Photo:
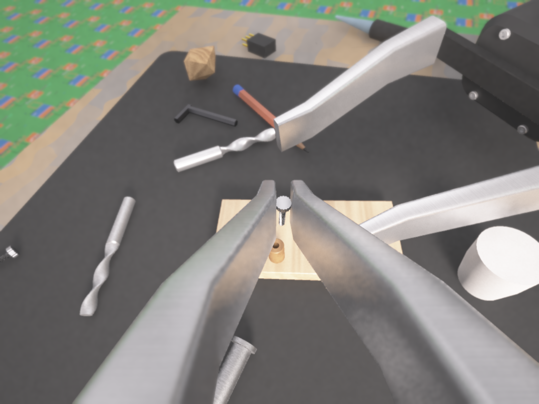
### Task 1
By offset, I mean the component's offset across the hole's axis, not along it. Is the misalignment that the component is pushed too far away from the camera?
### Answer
Yes
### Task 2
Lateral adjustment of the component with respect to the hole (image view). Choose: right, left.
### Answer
Left
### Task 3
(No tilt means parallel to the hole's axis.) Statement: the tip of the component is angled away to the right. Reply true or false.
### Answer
false
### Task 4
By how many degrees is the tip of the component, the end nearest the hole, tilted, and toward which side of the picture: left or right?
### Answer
4.0° to the left
